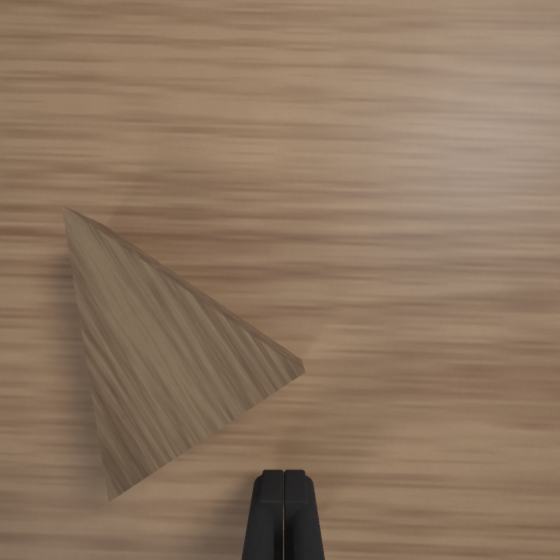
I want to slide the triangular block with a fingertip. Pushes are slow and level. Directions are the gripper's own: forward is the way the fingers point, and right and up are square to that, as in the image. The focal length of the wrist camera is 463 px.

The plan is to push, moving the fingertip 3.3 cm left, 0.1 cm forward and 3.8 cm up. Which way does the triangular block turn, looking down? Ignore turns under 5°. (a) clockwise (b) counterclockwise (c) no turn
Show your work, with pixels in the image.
The push goes from (283, 510) to (179, 382).
In the image, it goes mostly up.
The center of mass is at (172, 352). Projected to the push's height, it's at (177, 350).
The push's line passes left of the center of mass.
Pushing up, left of the center of mass, turns it clockwise.
Answer: a

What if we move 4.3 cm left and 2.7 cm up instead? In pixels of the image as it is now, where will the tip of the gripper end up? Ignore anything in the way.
(146, 421)
